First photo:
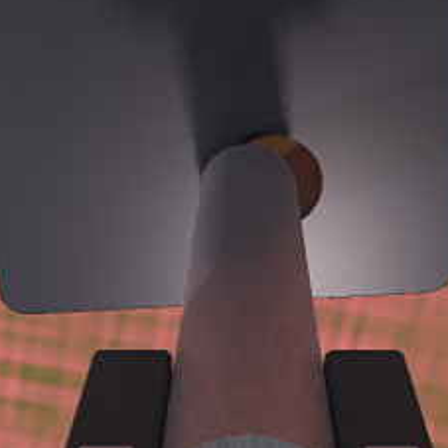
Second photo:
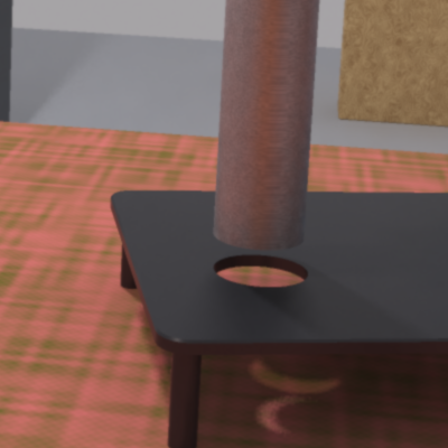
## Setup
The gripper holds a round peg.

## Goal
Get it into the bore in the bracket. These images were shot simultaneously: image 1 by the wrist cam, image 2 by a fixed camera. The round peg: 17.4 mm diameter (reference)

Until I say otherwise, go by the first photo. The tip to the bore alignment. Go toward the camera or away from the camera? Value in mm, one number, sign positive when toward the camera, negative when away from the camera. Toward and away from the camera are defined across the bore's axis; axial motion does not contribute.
-0.3
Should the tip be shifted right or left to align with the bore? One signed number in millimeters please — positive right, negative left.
4.8
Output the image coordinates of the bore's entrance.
(274, 183)
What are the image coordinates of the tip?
(247, 191)
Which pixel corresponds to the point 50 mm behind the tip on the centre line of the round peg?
(248, 298)
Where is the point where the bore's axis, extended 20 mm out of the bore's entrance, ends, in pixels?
(277, 217)
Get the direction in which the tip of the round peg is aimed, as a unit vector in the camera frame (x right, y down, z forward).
[0.00, -0.35, 0.94]
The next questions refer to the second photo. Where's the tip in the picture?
(258, 235)
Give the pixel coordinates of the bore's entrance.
(260, 270)
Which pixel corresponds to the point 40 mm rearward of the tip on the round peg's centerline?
(270, 29)
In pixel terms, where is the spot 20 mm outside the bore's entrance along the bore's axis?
(266, 167)
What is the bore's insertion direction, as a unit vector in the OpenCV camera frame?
[-0.04, 0.99, 0.16]
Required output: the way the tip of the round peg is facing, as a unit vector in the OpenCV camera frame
[-0.04, 0.99, 0.16]
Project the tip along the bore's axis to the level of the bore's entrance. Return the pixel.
(257, 261)
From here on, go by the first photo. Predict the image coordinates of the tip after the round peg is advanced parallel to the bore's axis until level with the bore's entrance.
(247, 182)
